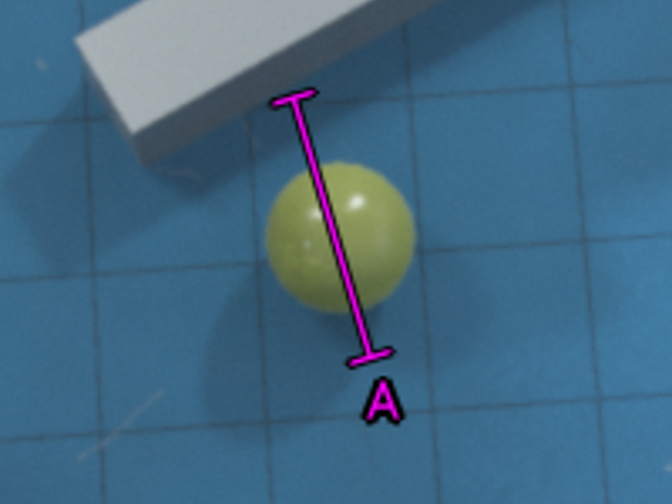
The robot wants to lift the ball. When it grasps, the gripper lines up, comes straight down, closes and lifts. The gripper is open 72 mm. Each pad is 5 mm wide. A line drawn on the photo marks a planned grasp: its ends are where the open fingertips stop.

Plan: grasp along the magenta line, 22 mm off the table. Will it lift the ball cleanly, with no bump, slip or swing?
Yes
